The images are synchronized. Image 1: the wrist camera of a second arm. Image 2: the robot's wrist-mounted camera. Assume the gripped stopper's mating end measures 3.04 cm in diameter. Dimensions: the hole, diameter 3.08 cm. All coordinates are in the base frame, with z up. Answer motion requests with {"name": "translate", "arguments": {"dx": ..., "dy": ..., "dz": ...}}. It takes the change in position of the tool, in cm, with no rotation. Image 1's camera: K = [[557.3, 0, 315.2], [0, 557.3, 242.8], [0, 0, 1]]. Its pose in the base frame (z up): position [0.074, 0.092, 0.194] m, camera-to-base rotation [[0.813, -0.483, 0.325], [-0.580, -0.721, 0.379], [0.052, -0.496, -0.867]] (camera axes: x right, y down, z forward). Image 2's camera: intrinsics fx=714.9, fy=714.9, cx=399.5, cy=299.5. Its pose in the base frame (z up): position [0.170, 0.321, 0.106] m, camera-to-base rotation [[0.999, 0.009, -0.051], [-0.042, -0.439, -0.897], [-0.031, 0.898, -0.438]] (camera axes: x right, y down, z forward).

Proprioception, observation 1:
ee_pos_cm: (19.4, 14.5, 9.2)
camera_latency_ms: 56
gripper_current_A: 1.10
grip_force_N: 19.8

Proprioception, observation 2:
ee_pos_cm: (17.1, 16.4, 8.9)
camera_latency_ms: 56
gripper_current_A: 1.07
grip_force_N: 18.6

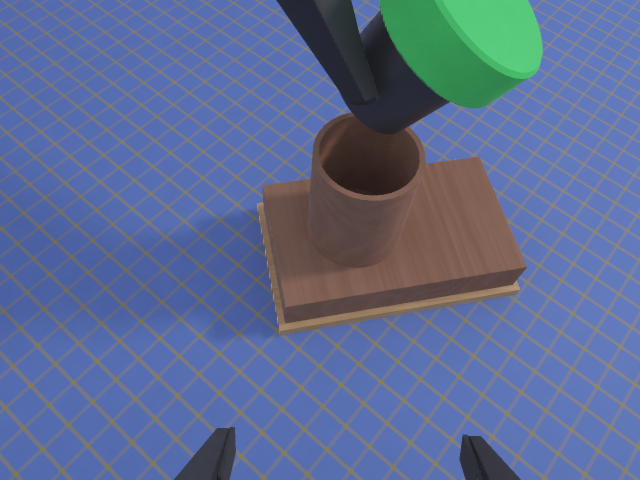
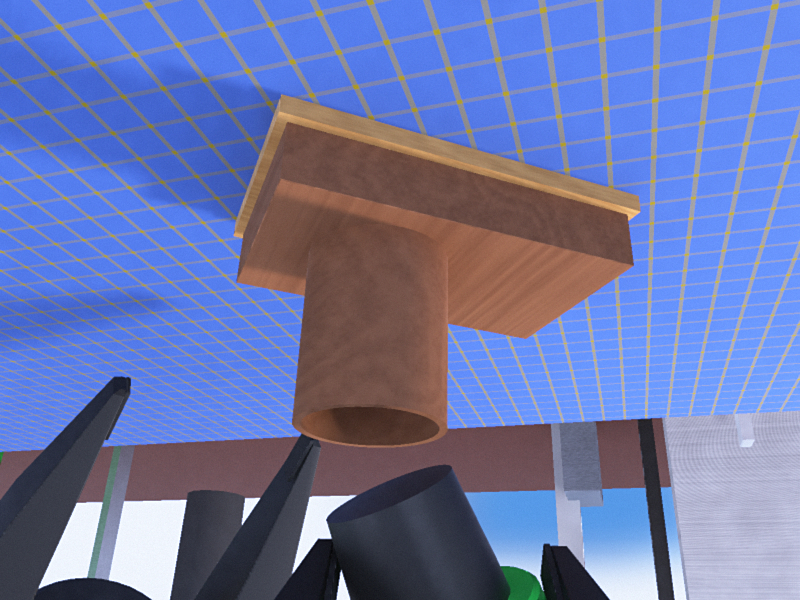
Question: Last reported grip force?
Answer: 18.6 N

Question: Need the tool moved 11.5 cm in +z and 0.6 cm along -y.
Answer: {"name": "translate", "arguments": {"dx": 0.0, "dy": -0.6, "dz": 11.5}}

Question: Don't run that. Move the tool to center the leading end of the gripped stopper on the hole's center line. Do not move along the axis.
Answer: {"name": "translate", "arguments": {"dx": -0.5, "dy": -0.8, "dz": 0.0}}
